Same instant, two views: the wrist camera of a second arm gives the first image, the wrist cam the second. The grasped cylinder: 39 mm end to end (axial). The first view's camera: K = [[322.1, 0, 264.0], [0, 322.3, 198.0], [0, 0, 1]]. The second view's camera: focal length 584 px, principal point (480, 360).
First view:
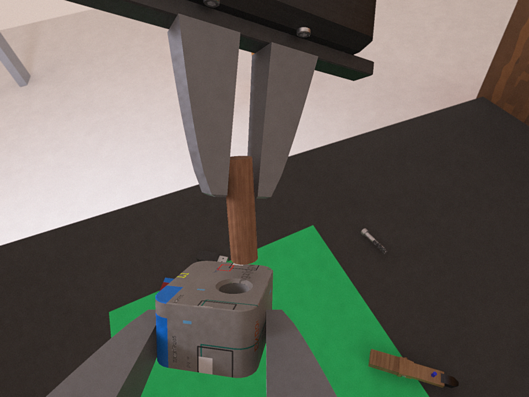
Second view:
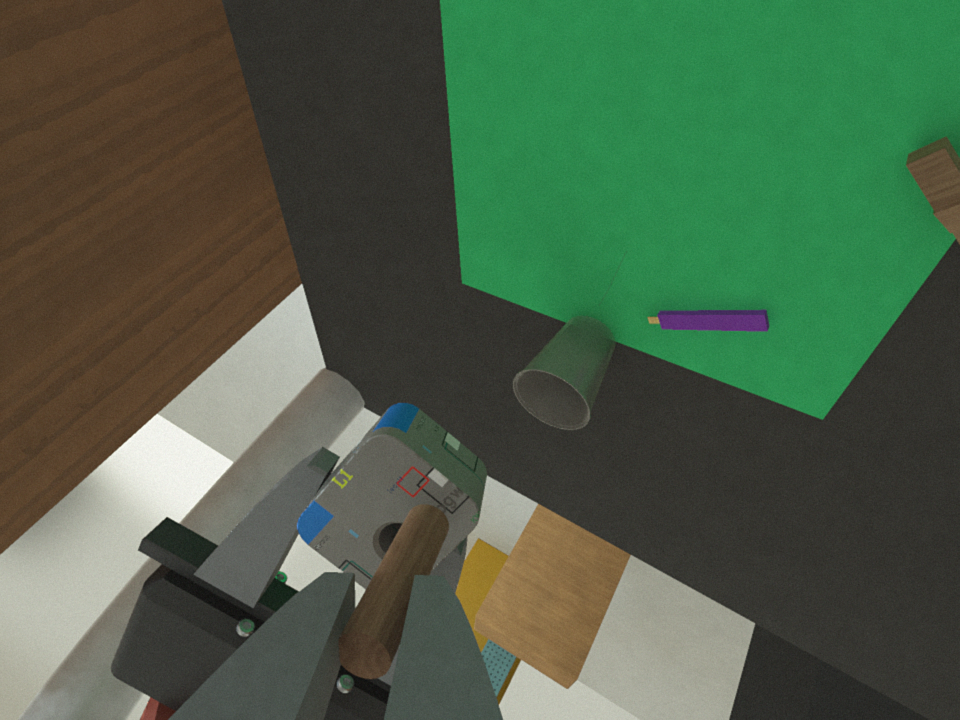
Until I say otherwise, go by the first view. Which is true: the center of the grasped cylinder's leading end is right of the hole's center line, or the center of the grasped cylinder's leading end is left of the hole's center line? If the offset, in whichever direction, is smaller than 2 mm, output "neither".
right

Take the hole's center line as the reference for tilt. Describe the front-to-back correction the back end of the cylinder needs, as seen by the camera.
Leaning away from the camera

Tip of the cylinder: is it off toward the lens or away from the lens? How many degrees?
Away from the lens, 6°

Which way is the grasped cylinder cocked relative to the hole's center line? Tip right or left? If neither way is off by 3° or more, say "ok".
right

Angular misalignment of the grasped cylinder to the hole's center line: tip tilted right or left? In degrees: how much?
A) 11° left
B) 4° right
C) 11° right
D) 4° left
B

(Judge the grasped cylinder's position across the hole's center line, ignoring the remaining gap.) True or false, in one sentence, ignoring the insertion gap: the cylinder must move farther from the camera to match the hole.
False, it must not move farther from the camera.
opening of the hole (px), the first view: (234, 285)
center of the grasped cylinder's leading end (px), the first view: (244, 258)
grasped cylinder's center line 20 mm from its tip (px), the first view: (241, 209)
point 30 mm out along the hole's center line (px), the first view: (234, 200)
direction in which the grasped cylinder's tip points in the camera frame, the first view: [0.05, 0.96, 0.26]
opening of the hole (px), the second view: (398, 544)
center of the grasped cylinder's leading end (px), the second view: (428, 523)
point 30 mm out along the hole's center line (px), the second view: (363, 630)
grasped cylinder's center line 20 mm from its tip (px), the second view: (399, 581)
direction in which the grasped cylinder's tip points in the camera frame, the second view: [0.21, -0.34, 0.92]
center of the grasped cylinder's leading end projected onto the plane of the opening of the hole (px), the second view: (432, 510)
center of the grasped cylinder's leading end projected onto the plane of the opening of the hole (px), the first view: (244, 272)
